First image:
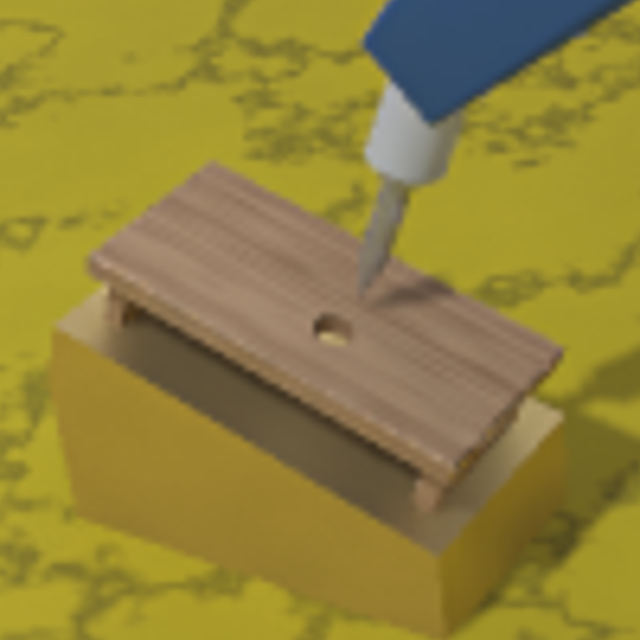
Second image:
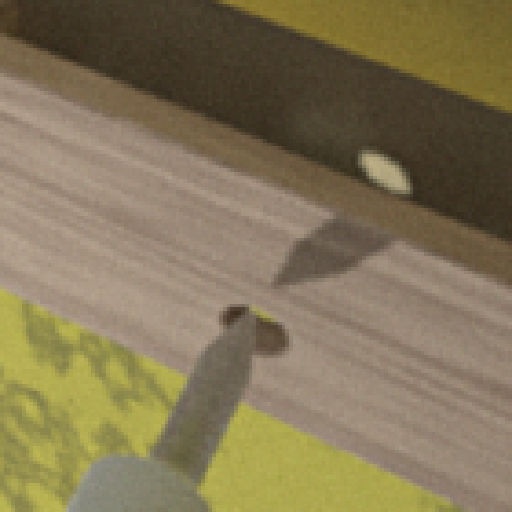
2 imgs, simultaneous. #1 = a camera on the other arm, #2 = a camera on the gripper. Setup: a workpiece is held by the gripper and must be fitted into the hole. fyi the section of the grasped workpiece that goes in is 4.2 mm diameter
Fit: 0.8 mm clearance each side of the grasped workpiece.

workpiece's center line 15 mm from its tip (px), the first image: [392, 202]
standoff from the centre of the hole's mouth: 2 mm
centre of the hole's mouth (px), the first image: [335, 329]
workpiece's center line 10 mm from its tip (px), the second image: [208, 402]
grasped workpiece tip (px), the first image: [360, 296]

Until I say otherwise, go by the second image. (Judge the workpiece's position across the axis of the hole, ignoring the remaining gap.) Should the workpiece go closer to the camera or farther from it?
Farther

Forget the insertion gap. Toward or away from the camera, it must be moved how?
Away from the camera
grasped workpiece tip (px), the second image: [252, 312]

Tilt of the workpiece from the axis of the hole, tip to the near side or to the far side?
far side

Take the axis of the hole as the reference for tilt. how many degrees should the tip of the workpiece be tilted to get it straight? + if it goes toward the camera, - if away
+10°
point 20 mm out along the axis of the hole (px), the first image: [366, 214]
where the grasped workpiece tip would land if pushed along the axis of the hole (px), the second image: [261, 291]
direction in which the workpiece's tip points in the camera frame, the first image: [-0.17, 0.80, 0.58]
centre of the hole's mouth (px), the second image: [255, 332]
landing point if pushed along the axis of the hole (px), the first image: [356, 308]
